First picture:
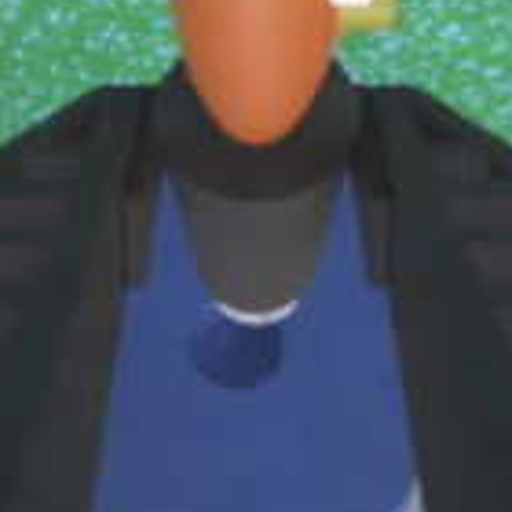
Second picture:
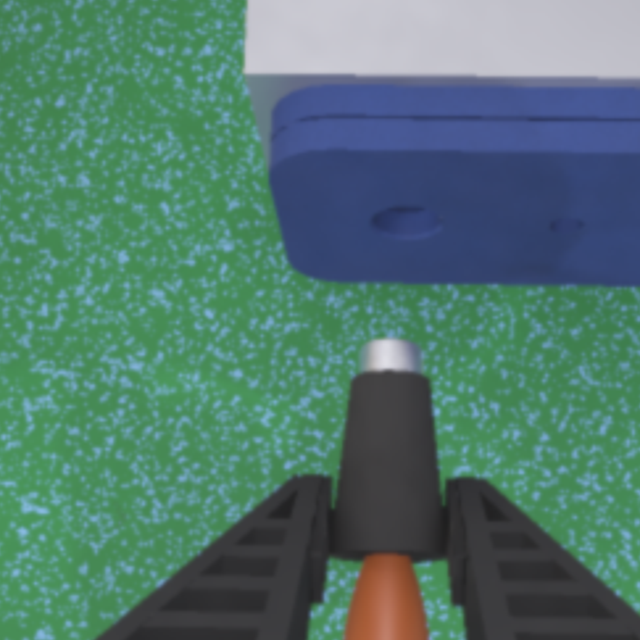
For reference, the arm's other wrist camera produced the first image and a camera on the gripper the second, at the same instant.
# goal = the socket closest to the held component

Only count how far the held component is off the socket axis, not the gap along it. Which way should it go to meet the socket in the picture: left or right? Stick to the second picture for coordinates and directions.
Right
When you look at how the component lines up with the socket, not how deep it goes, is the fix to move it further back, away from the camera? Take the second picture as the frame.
Yes
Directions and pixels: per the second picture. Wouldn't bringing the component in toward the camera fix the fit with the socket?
No
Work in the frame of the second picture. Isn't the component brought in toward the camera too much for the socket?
Yes
